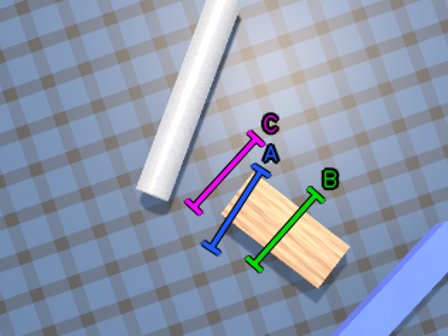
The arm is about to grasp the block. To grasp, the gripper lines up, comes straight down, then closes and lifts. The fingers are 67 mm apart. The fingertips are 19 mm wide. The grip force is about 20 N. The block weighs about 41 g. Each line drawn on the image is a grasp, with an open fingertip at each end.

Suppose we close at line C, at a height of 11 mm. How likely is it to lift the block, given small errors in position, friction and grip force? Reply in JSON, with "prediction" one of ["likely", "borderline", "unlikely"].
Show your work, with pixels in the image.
Open fingertips: [193, 207] and [256, 138]
Way in: clear.
Between the pads: nothing. They close 7 mm to the side of it.
Answer: {"prediction": "unlikely"}
